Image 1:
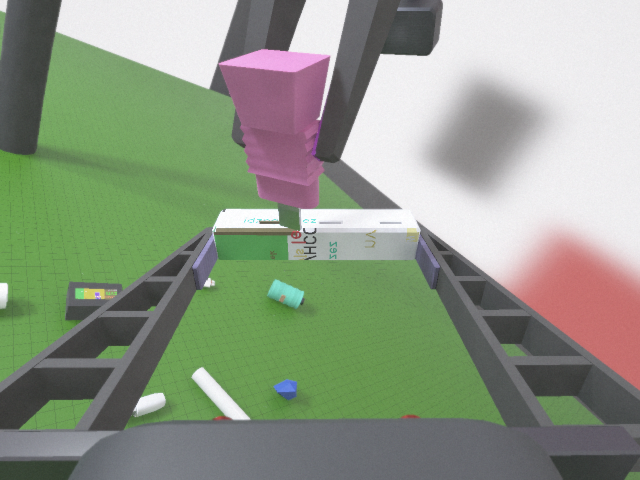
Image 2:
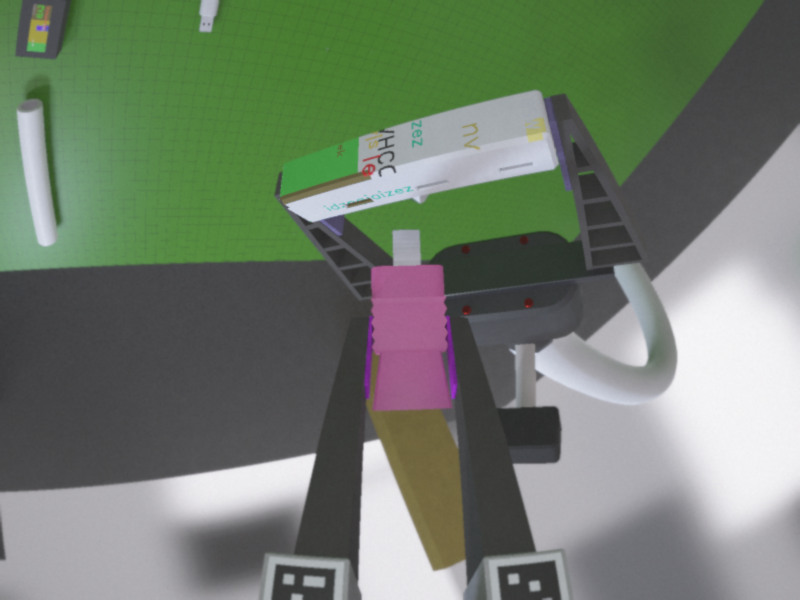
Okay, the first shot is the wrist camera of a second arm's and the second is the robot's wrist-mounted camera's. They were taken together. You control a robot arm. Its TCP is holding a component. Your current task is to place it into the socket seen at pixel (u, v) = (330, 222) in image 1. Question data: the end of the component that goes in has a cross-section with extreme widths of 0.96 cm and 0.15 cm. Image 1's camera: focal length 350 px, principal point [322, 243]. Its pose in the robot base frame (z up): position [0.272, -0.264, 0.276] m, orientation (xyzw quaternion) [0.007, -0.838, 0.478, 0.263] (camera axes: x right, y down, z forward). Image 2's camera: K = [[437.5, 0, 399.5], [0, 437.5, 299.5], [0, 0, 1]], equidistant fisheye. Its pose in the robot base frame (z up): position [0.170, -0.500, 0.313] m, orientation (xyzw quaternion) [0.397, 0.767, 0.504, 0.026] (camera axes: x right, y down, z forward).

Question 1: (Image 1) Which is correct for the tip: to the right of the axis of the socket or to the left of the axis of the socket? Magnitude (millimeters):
17 mm left
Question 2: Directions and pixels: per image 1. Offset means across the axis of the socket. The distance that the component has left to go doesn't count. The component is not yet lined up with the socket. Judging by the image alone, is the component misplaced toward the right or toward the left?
Toward the left
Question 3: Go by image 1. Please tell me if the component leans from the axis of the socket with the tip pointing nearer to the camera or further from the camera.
Further
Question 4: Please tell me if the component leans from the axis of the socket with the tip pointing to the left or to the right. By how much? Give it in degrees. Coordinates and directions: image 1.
1.3° right
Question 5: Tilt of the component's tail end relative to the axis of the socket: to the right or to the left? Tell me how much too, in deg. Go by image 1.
1.3° left
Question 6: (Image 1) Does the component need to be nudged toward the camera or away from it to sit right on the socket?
Away from it
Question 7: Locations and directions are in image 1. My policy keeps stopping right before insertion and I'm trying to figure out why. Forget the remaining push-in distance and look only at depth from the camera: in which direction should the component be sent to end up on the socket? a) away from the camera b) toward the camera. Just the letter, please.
a
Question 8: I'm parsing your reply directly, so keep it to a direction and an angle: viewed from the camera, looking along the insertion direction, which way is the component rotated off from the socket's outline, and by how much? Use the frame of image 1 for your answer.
clockwise 26.3°
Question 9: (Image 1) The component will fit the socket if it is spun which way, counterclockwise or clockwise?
counterclockwise
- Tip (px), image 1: [290, 227]
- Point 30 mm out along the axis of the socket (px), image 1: [332, 159]
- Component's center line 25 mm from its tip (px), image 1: [286, 172]
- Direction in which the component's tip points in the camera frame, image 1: [0.01, 0.78, 0.63]
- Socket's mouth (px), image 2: [432, 185]
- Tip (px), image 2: [405, 230]
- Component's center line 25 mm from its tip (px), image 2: [408, 299]
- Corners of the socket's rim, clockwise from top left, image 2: [416, 187], [446, 180], [448, 183], [419, 190]
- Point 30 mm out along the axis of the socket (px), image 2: [436, 274]
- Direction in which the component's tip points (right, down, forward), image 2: [-0.03, -0.99, 0.15]
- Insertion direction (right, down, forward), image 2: [-0.01, -0.97, 0.24]
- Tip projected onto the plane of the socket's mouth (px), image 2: [405, 213]
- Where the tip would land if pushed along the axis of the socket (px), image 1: [291, 241]
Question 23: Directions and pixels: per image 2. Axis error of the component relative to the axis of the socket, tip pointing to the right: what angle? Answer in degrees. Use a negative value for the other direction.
-0.8
